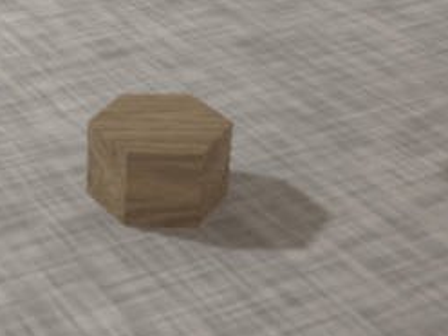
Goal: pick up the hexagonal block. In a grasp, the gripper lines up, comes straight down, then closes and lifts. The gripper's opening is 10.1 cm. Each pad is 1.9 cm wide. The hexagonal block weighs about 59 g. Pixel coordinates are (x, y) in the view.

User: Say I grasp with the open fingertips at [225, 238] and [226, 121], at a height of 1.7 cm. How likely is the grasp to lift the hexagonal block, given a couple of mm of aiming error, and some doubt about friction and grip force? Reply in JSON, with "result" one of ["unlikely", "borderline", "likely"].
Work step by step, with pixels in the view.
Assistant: Way in: clear.
The fingers overlap it by 2.0 cm from their tips.
They meet a corner or a slope.
That's too steep for friction to hold.
Answer: {"result": "unlikely"}
